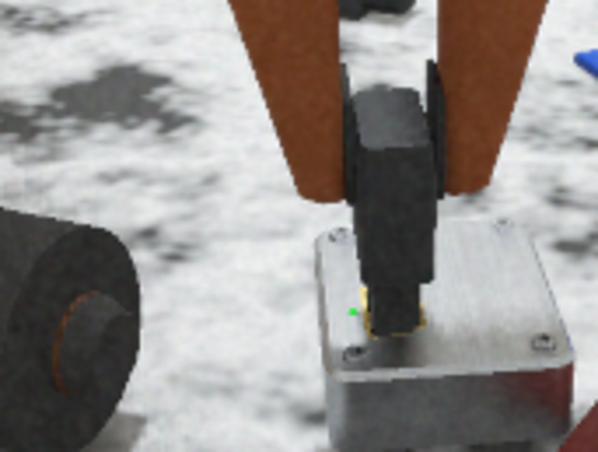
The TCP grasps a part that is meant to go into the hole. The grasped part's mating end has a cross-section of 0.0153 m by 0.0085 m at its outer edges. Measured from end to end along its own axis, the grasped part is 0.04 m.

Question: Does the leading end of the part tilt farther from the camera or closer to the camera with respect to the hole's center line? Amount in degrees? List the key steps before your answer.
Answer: If it were straight, the part would be seen about 60° from end-on
It's seen about 52° from end-on
Its top leans 60 - 52 = 8° closer to the camera, so its leading end points farther from the camera
Answer: Farther, 8 degrees
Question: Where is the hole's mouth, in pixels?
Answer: x=393, y=310
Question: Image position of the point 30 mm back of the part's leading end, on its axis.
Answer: x=391, y=167
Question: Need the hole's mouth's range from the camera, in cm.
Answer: 26.0 cm
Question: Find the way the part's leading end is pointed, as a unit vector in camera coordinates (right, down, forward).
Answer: [-0.01, 0.77, 0.63]
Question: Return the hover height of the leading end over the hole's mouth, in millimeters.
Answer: 1.2 mm
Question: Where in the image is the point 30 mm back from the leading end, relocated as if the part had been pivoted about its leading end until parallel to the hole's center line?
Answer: x=390, y=155
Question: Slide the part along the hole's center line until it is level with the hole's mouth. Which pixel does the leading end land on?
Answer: x=394, y=314
